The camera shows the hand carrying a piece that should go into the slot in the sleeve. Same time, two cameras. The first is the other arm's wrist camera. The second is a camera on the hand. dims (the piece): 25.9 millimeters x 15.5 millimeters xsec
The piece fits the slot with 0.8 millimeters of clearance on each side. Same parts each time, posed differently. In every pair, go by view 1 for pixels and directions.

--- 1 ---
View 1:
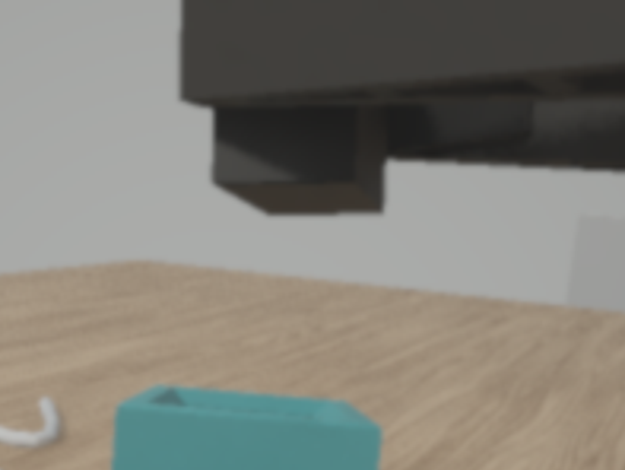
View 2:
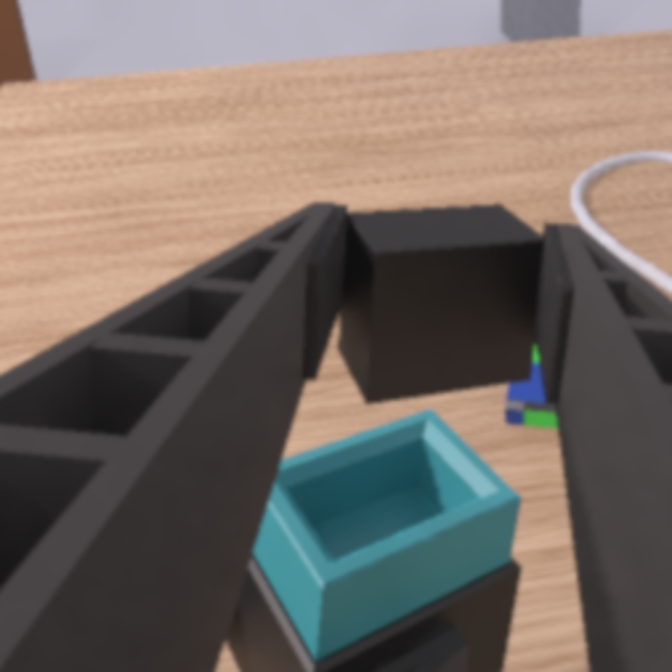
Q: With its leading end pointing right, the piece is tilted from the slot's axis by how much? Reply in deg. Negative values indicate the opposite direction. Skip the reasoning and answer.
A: 3

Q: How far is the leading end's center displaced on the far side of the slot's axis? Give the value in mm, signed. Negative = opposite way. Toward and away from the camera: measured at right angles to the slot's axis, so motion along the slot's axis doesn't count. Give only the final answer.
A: 3.3

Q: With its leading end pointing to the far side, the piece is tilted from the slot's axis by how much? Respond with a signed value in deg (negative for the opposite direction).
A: 0

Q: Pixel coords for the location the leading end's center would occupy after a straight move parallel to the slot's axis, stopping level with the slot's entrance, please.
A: (287, 402)

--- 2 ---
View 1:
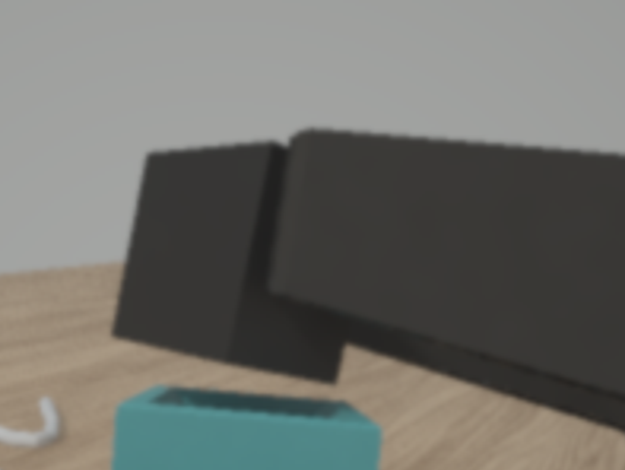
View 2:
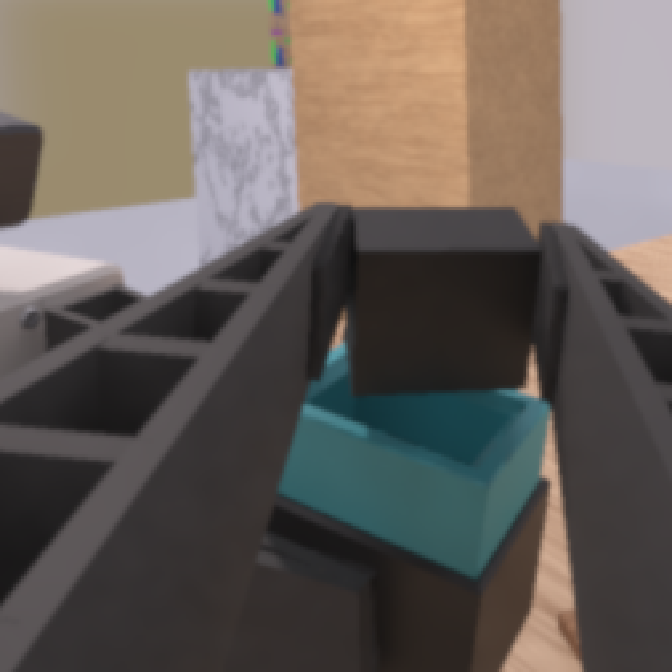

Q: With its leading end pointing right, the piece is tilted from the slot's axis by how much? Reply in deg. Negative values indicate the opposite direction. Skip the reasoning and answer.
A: -7

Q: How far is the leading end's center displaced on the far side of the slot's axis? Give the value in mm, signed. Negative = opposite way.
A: 1.3

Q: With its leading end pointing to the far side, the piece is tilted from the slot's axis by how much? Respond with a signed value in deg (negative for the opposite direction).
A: -1

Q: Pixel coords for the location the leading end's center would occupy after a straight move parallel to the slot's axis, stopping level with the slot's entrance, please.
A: (214, 397)

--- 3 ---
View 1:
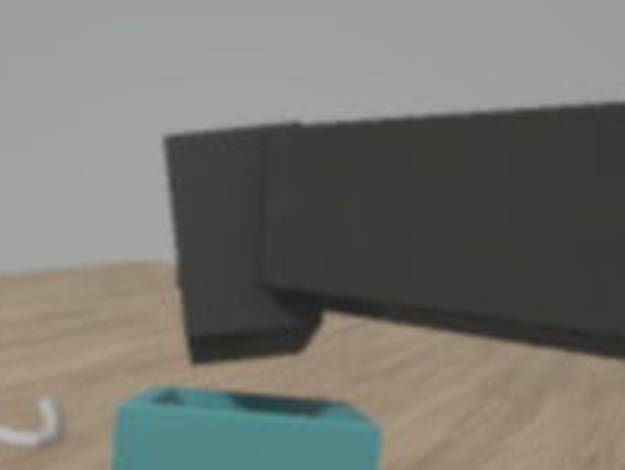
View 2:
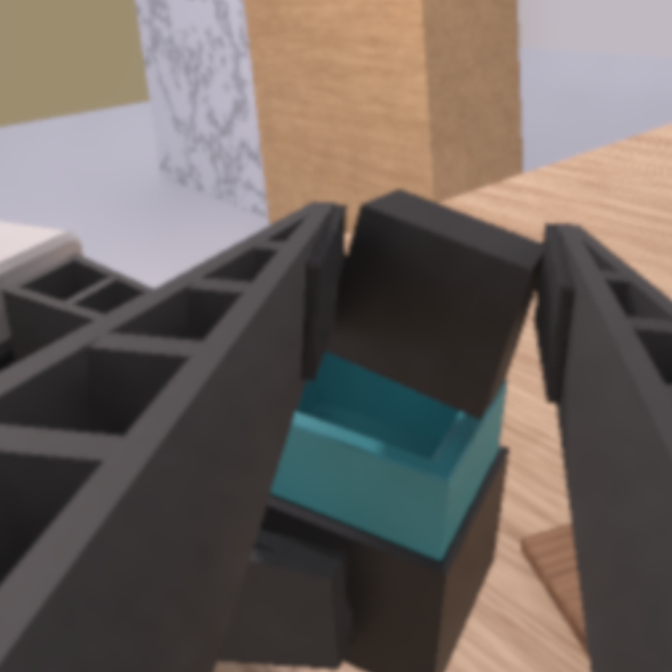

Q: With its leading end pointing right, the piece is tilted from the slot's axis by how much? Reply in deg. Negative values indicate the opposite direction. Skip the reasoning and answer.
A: 11

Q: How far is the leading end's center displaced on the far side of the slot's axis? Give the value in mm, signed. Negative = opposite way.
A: 6.8

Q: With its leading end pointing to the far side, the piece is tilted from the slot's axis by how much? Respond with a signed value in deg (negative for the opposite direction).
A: -8

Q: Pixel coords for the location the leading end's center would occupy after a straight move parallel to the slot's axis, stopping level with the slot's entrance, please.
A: (246, 397)

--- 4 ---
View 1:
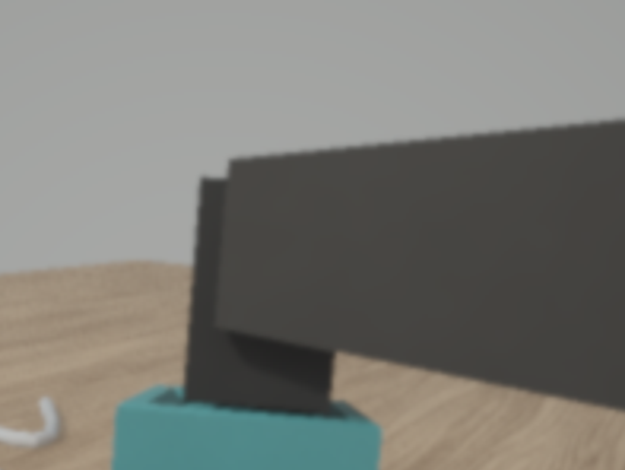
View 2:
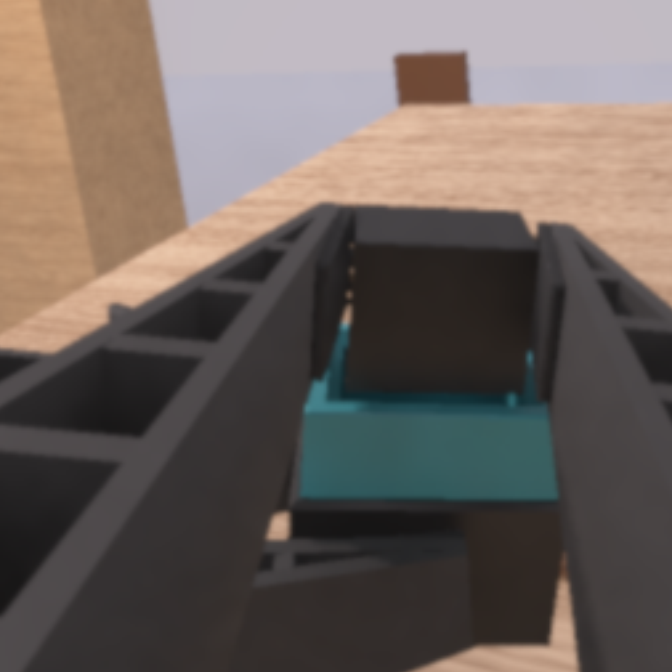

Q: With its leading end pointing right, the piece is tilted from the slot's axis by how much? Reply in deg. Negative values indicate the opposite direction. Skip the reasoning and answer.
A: 0

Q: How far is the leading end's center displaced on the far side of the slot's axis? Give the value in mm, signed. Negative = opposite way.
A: -0.1

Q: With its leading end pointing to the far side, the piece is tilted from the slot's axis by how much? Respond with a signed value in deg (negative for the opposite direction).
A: 0

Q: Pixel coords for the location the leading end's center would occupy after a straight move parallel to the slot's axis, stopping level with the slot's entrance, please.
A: (255, 401)

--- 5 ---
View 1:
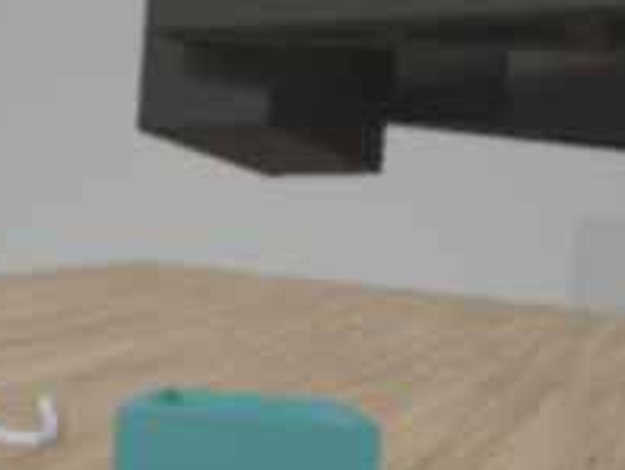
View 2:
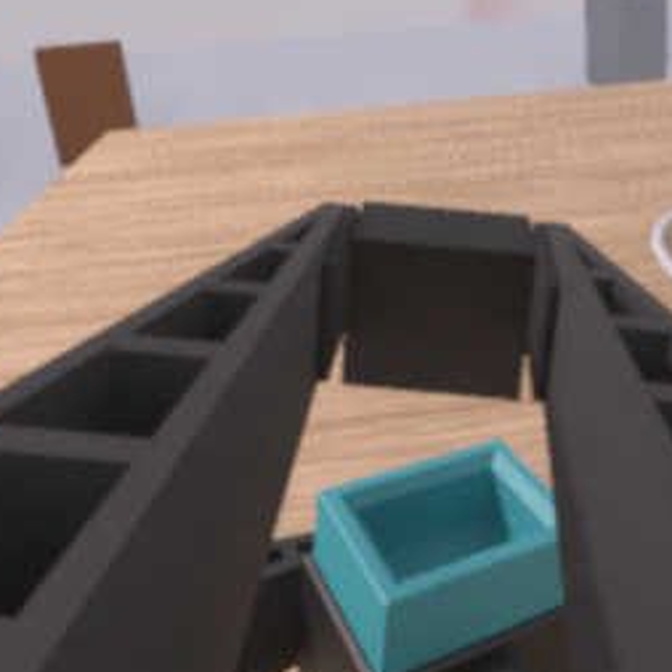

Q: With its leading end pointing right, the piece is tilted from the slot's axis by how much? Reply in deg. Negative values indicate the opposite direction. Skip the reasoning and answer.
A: 0

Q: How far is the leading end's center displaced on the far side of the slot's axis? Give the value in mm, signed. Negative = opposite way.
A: -5.8

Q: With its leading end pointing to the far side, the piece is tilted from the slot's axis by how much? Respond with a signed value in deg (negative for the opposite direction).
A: 0

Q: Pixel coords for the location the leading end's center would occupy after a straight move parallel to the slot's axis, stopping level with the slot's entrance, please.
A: (245, 404)

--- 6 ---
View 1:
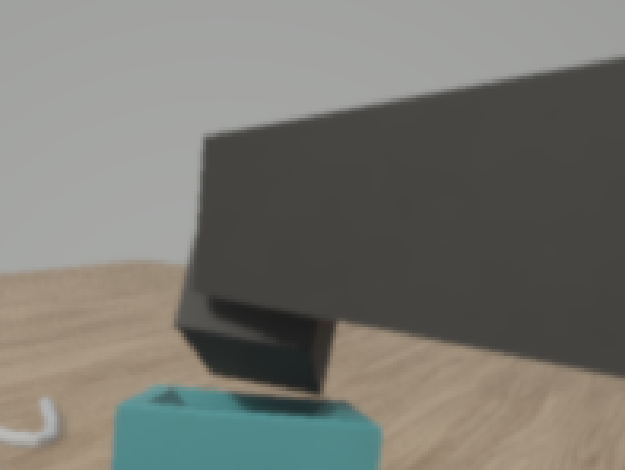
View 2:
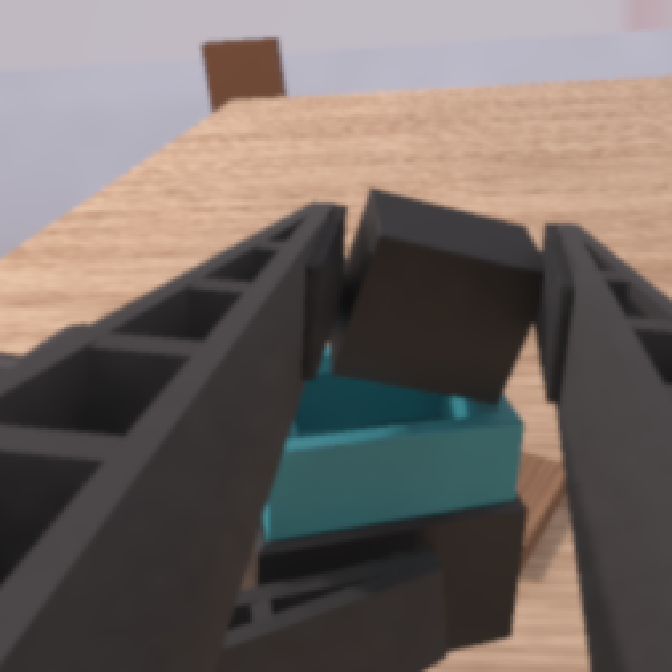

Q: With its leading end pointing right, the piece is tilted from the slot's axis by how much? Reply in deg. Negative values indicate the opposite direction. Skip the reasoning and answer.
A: -8

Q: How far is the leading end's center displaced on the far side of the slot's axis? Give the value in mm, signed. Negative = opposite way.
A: 4.4

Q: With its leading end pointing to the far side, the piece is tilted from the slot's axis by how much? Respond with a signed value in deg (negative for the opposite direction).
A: -13

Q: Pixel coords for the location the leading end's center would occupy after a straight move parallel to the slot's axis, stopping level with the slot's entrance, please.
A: (251, 399)
